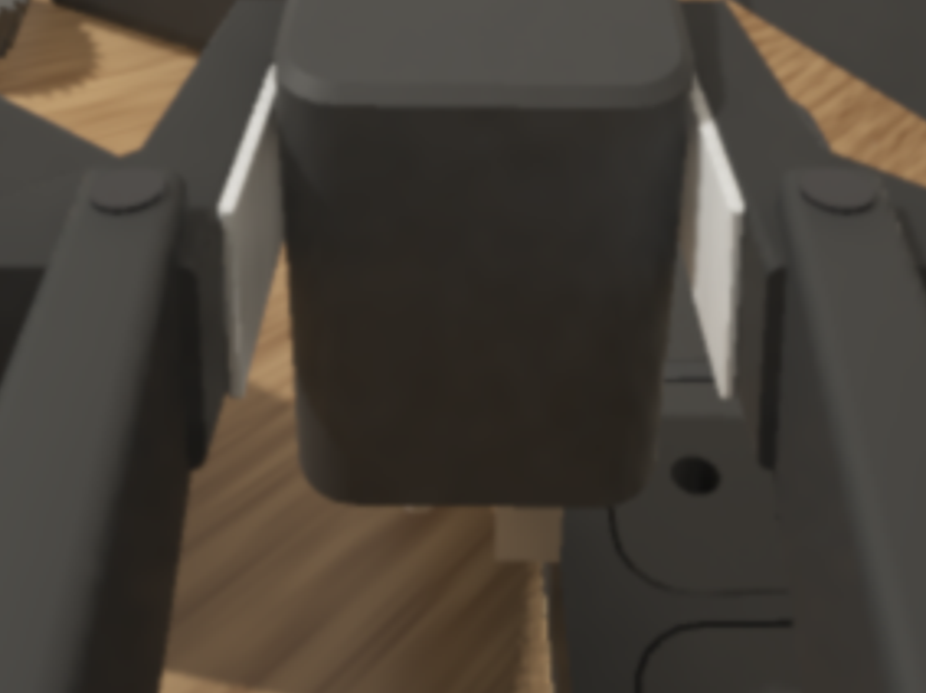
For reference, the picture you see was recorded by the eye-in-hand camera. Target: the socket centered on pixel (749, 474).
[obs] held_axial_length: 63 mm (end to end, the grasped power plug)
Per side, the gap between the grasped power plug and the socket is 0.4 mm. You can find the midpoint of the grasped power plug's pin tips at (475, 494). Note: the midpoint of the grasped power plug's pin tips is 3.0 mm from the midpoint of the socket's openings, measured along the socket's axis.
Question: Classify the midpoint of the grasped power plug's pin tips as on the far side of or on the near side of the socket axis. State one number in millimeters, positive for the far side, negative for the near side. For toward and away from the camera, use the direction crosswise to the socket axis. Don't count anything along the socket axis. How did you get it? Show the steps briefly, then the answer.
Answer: Tip at (475, 494), socket at (749, 474)
Gap along the axis ≈ 3.0 mm
Pushed straight in, it lands at (475, 519)
Its miss has a component of 72.3 px to the near side
Scale that way ≈ 7.51 px/mm
Offset = 72.3 / 7.51 = 9.6 mm
Answer: -9.6
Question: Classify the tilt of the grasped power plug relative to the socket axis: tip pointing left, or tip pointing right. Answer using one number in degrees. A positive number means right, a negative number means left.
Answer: -2
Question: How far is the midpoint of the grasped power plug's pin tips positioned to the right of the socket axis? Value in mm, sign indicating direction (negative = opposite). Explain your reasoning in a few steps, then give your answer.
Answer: Tip at (475, 494), socket at (749, 474)
Gap along the axis ≈ 3.0 mm
Pushed straight in, it lands at (475, 519)
Its miss has a component of 272.9 px left
Scale that way ≈ 9.47 px/mm
Offset = 272.9 / 9.47 = 28.8 mm
Answer: -28.8
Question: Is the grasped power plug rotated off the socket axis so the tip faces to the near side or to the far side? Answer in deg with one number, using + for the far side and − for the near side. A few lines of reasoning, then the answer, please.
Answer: Tip at (475, 494)
50 mm back along its center line: (482, 104)
If it were straight, that would be at (475, 46)
The difference has a component of 49.3 px to the near side
At about 5.23 px/mm, that's 49.3 / 5.23 = 9.4 mm
Its rear end leans asin(9.4 / 50) = 11° that way, so its tip points to the far side
Answer: 11
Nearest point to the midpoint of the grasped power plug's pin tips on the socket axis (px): (750, 450)
